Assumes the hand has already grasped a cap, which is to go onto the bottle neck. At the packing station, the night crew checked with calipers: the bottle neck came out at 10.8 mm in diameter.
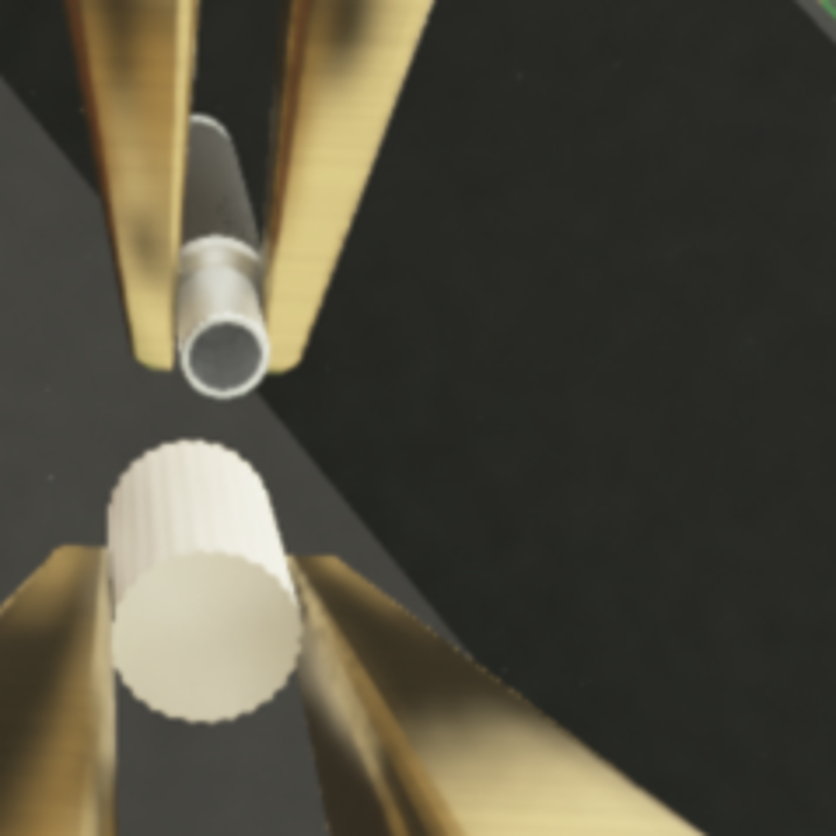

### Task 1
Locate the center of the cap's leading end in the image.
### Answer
(188,517)
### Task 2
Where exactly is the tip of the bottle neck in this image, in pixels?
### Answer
(225,357)
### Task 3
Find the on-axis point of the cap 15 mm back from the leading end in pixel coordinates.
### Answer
(196,573)
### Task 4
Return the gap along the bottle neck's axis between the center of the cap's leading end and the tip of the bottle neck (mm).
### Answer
28
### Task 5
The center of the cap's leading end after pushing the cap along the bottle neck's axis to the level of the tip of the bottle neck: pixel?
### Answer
(177,410)
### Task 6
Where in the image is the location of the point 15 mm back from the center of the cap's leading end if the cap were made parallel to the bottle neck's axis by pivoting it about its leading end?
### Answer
(195,588)
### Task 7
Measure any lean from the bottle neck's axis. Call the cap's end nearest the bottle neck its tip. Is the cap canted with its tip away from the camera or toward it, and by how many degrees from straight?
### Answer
Tip away from the camera, 6°
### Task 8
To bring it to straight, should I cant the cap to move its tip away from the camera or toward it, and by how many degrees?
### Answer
Tip toward the camera, 6°
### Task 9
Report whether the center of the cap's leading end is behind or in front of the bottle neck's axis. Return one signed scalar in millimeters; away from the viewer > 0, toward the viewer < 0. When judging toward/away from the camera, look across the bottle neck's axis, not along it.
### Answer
6
